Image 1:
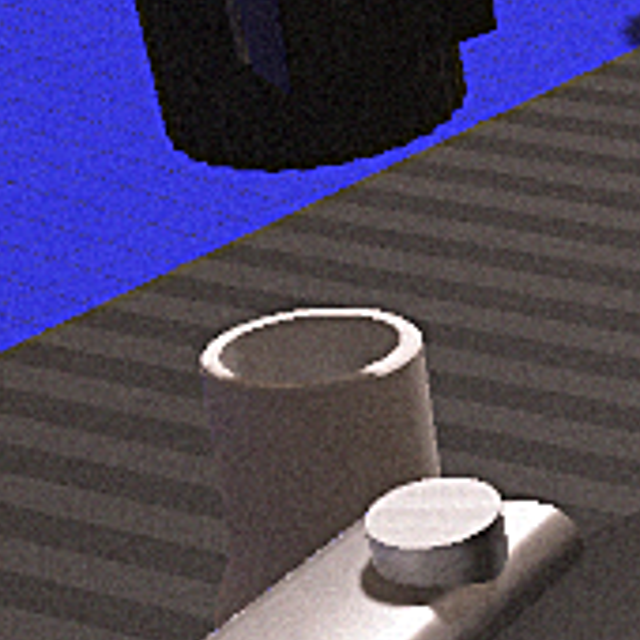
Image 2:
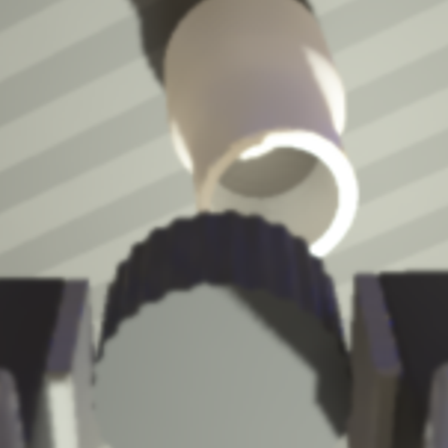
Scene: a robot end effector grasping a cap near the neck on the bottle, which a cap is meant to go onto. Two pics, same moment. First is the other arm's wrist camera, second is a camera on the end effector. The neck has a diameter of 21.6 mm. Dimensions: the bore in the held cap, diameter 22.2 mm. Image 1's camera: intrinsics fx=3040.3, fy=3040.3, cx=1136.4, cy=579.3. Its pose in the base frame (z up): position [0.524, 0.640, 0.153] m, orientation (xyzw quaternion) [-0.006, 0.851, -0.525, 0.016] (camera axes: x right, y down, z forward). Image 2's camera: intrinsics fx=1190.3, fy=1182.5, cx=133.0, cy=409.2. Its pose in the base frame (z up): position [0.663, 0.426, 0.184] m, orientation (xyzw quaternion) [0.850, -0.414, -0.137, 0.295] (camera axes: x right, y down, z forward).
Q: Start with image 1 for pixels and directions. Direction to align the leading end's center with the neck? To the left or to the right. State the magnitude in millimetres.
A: 4.0 mm left
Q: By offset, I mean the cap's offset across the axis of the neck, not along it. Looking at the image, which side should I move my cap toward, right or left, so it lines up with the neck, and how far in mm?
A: Left, 4.0 mm
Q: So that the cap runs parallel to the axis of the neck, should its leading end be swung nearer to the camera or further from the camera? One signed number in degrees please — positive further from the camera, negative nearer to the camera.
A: -5
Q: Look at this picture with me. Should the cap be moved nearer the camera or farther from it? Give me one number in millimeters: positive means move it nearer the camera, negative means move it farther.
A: -8.5 mm
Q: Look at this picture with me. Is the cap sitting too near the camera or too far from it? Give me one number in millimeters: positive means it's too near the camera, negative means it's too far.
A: +8.5 mm
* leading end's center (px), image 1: (318, 108)
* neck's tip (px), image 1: (310, 346)
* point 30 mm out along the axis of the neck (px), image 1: (265, 53)
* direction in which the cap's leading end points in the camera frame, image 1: [0.05, 0.84, 0.54]
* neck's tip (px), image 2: (276, 203)
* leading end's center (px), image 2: (220, 317)
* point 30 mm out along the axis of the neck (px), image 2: (303, 327)
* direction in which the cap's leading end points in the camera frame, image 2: [0.06, -0.54, 0.84]
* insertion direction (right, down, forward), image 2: [-0.01, -0.61, 0.79]
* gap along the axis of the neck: 26.7 mm
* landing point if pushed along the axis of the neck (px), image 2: (206, 209)
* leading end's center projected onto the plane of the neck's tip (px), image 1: (357, 372)
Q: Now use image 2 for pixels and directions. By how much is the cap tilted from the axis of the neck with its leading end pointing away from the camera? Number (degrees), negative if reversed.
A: 6
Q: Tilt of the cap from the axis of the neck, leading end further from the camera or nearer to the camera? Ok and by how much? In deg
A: 6 degrees further
